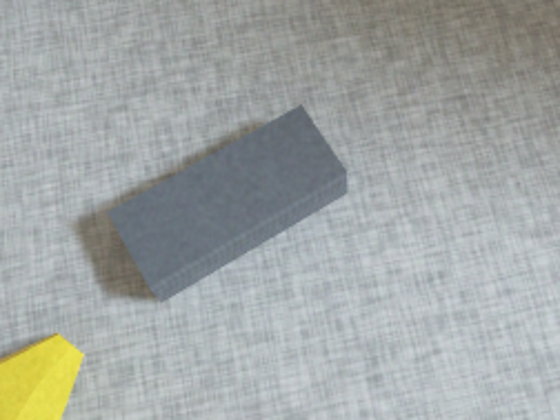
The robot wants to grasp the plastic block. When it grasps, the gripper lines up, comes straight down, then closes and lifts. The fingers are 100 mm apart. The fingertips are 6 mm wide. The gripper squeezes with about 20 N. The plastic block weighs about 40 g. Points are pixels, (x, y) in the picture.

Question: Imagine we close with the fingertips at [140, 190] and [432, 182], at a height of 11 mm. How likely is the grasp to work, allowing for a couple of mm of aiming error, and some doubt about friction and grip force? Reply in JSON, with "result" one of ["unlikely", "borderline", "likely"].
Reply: {"result": "borderline"}
